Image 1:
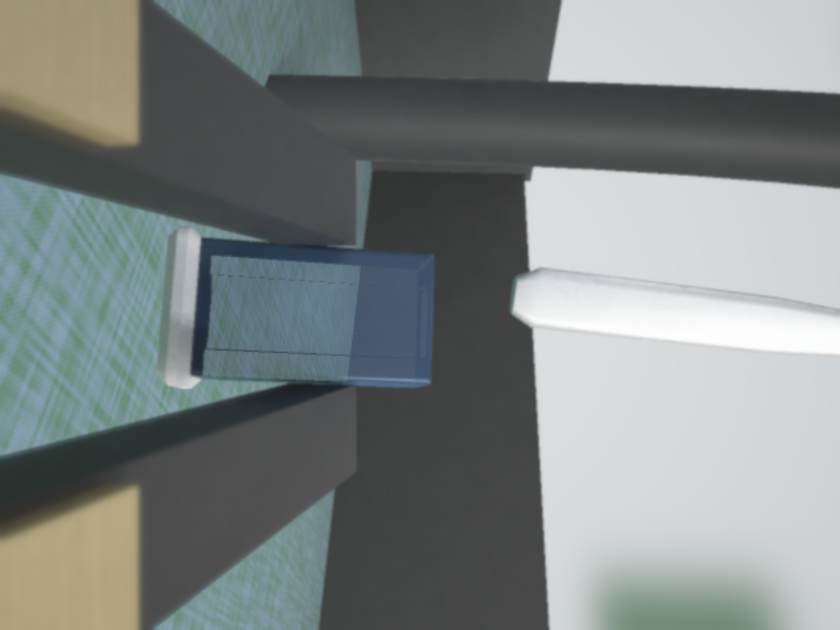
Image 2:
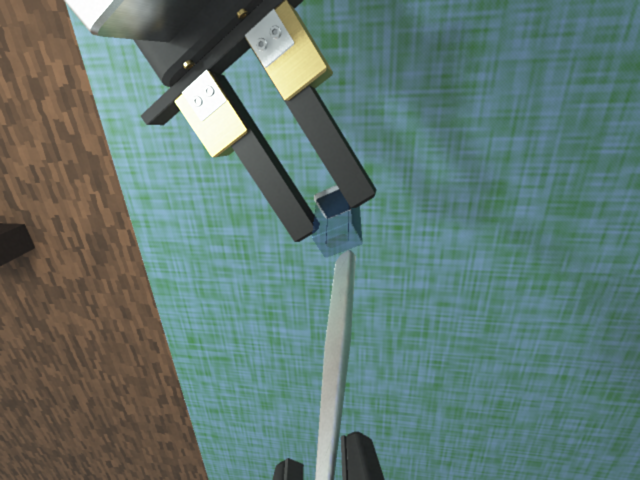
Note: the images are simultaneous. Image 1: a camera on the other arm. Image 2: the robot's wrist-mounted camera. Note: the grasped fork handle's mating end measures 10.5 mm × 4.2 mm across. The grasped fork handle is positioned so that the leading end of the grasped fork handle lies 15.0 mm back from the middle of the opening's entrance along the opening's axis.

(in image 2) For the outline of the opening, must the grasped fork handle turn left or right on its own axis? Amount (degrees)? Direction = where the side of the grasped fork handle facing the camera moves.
15.6 degrees right

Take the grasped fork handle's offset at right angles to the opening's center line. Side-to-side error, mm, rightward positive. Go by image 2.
4 mm

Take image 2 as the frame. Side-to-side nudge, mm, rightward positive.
-4 mm

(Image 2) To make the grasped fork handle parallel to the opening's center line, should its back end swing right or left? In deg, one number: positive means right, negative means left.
3.9

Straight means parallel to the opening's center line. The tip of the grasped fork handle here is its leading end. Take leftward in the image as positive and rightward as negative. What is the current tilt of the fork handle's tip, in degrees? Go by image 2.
-3.9°

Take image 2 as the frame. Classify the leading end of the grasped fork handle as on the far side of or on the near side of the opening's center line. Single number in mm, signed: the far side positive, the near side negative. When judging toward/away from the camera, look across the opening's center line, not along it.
-4

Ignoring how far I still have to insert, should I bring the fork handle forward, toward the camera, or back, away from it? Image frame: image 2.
I should bring it back.
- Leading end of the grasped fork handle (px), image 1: (513, 294)
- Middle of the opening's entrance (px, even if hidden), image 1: (424, 323)
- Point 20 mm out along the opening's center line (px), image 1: (536, 330)
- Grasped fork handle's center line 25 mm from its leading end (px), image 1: (650, 311)
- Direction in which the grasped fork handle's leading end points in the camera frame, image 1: [-0.98, -0.11, -0.14]
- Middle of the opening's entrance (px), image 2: (337, 241)
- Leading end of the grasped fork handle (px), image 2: (346, 254)
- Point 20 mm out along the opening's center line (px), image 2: (336, 268)
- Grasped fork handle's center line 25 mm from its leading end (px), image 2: (342, 295)
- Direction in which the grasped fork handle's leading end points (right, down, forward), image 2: [0.12, -0.61, 0.79]
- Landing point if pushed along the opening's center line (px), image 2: (345, 234)
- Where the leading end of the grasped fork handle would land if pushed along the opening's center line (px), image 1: (427, 289)

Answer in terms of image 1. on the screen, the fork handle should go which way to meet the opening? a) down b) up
a

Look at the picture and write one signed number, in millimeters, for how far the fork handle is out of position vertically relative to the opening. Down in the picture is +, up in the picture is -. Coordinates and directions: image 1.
-6 mm
